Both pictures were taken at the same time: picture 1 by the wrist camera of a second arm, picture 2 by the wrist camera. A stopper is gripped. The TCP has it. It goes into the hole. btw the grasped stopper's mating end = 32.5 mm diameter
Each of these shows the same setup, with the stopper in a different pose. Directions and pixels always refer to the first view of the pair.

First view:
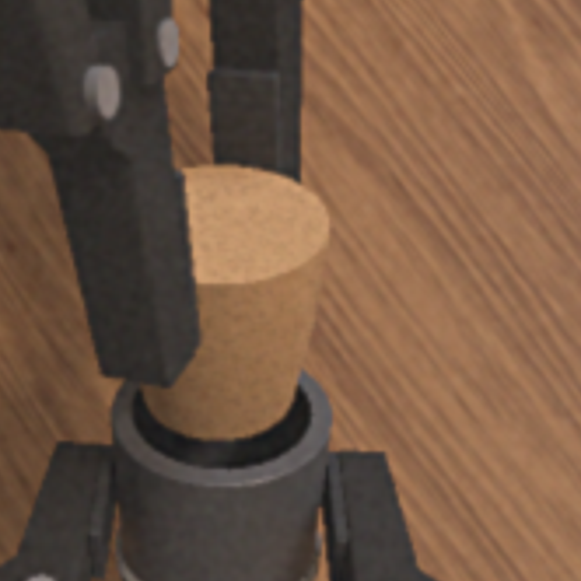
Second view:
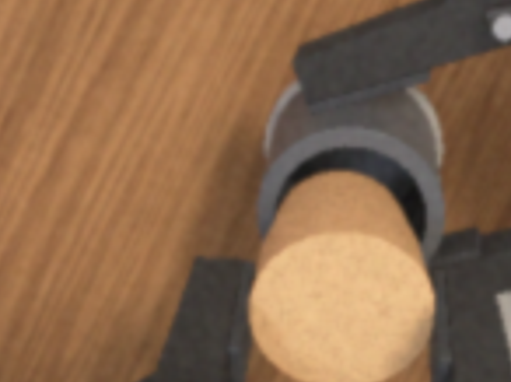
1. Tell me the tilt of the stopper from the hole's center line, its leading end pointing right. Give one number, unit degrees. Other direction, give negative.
1

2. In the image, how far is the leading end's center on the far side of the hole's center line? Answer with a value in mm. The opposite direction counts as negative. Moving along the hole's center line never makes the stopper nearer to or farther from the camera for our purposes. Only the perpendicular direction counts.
3

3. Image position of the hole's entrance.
[221, 408]

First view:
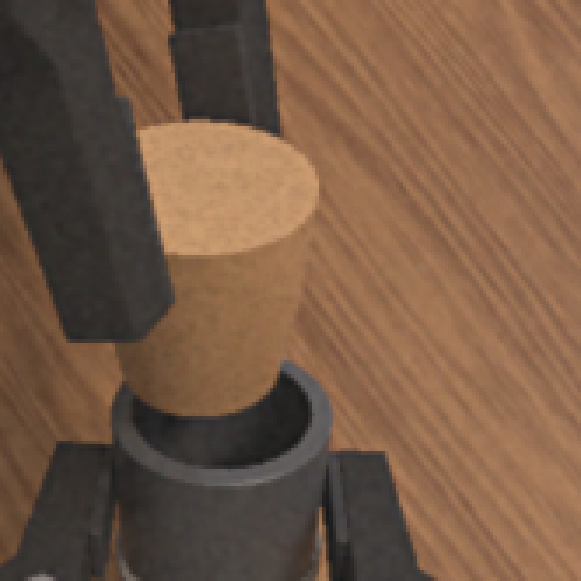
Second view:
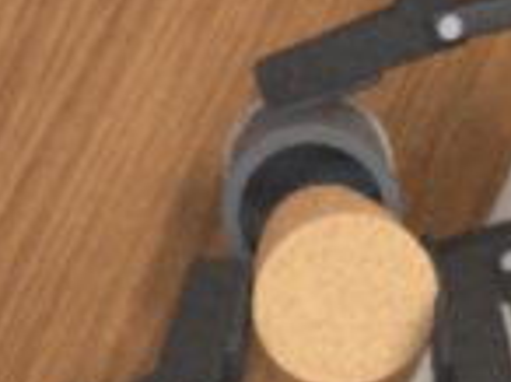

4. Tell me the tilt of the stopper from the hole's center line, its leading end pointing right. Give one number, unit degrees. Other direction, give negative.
0

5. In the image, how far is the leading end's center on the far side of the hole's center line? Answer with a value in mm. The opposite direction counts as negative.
-1

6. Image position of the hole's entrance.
[221, 408]

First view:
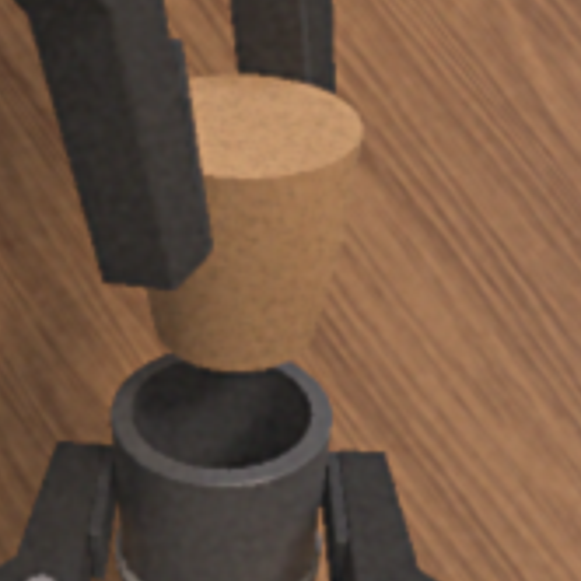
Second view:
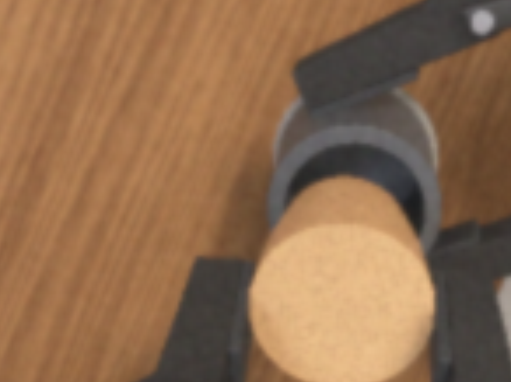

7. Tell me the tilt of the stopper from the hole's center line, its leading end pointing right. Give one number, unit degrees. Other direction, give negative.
0

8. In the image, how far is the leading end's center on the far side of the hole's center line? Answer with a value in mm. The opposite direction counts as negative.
1

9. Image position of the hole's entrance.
[221, 408]

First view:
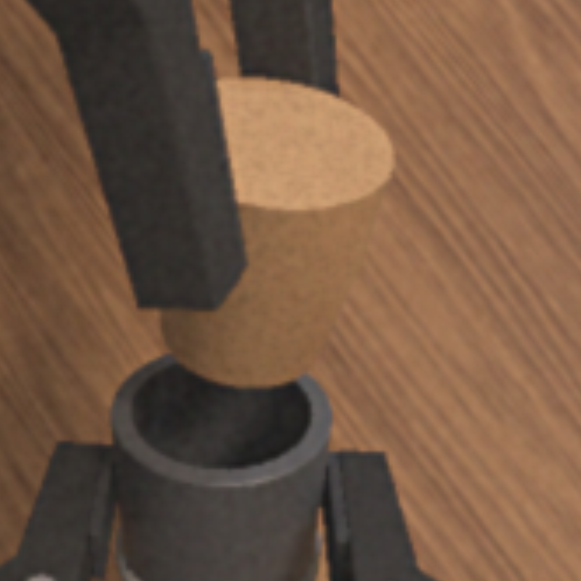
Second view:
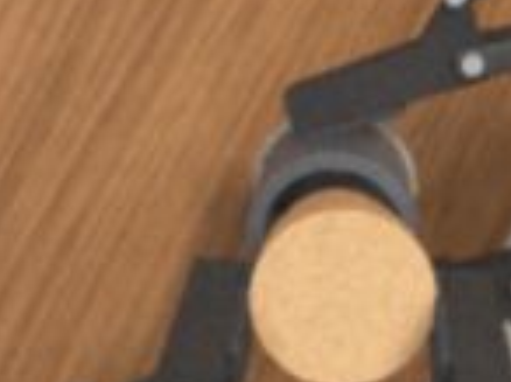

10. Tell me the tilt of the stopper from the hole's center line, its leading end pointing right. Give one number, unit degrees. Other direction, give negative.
-5

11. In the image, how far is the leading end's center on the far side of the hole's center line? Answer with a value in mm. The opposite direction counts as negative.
-2

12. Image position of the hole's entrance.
[221, 408]
